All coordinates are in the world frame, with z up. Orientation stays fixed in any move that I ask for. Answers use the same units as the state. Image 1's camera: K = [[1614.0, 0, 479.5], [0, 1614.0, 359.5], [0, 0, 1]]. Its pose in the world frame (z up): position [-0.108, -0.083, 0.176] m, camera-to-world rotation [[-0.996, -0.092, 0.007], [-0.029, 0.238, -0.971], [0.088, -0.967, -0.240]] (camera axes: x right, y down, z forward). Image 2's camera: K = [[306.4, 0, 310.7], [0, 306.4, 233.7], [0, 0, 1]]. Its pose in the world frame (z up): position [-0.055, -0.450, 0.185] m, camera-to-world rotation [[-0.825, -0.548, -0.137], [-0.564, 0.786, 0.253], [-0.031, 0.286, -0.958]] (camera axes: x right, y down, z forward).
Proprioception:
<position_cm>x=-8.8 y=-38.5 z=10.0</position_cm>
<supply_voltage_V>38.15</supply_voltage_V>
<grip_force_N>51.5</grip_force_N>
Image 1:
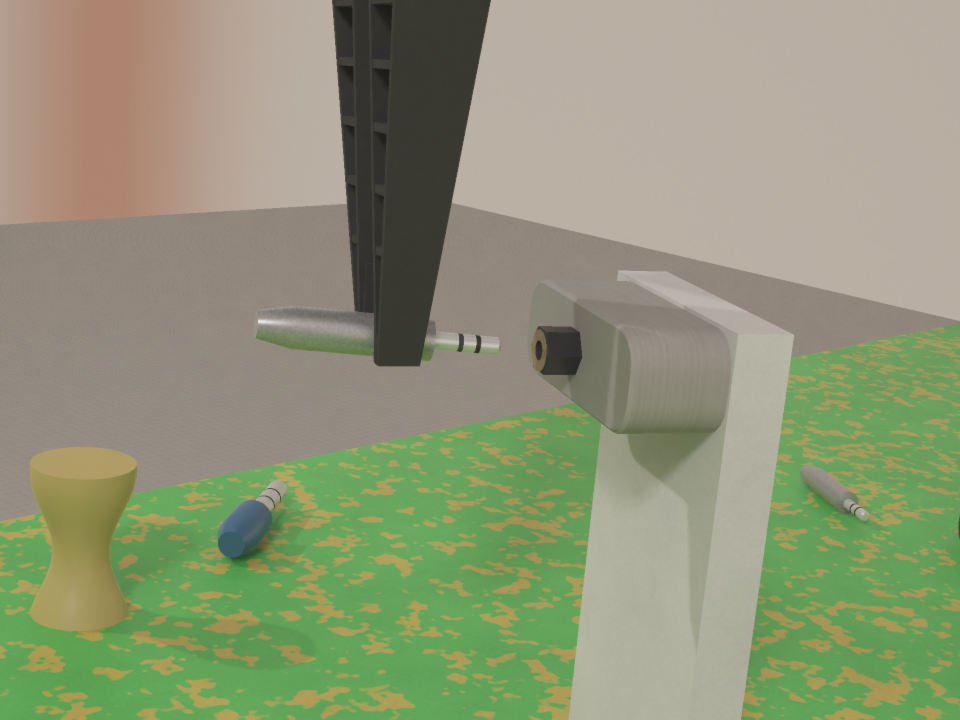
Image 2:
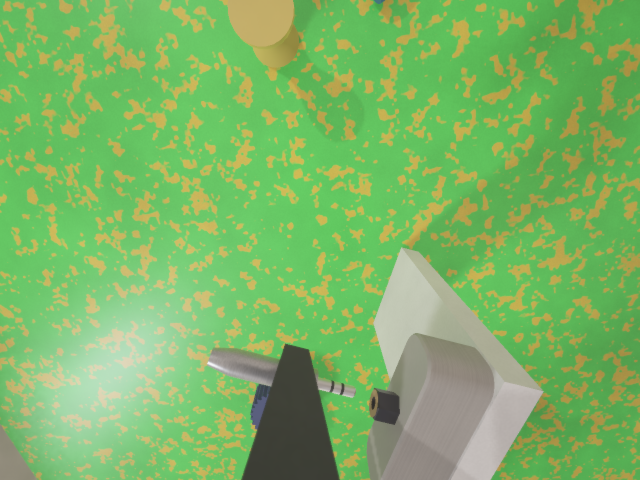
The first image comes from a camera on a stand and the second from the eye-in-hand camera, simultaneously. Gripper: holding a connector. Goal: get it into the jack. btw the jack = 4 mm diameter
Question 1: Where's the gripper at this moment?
x=-8.8 y=-38.5 z=10.0
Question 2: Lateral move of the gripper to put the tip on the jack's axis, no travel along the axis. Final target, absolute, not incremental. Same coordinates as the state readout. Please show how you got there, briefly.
Now at x=-8.8 y=-38.5 z=10.0
Move by x=-0.1 y=0.2 z=0.0
x: -8.8 - 0.1 = -8.9
y: -38.5 + 0.2 = -38.3
z: 10.0 + 0.0 = 10.0
=> x=-8.9 y=-38.3 z=10.0
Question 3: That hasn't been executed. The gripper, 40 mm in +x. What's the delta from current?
x=4.0 y=0.0 z=0.0
